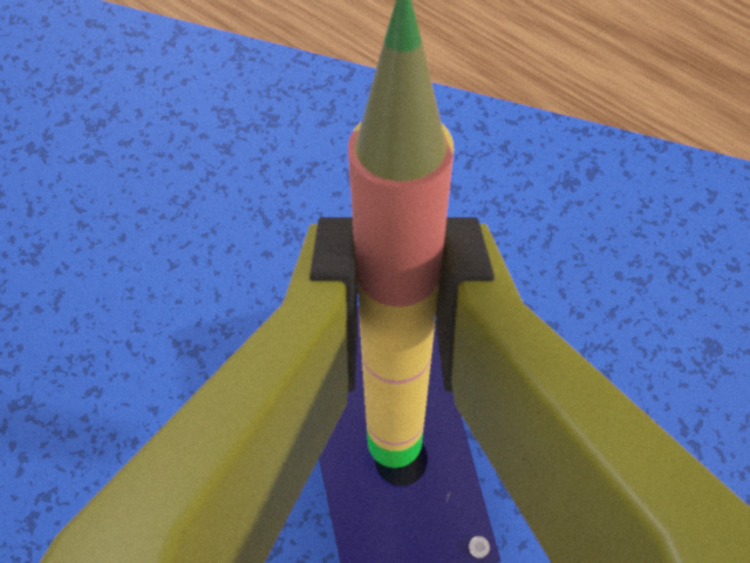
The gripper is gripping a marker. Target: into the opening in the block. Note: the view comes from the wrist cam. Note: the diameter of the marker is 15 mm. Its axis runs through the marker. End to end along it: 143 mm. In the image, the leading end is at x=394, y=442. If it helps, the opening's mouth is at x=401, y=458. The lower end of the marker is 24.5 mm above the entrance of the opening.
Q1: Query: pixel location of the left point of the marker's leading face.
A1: x=371, y=442
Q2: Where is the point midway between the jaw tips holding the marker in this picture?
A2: x=397, y=273
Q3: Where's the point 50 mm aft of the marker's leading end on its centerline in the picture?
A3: x=396, y=363
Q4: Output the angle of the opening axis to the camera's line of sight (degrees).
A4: 6°
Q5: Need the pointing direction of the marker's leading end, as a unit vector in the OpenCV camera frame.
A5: [0.02, 0.54, 0.84]
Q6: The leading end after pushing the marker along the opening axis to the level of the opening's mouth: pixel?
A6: x=392, y=452
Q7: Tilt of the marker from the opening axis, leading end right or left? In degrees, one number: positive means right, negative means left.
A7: 1
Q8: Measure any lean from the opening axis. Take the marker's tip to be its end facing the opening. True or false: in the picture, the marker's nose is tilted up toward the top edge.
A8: False
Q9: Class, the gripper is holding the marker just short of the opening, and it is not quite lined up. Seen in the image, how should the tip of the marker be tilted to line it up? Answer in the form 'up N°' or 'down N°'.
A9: up 13°
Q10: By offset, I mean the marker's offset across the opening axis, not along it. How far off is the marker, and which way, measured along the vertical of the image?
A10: 2 mm toward the top
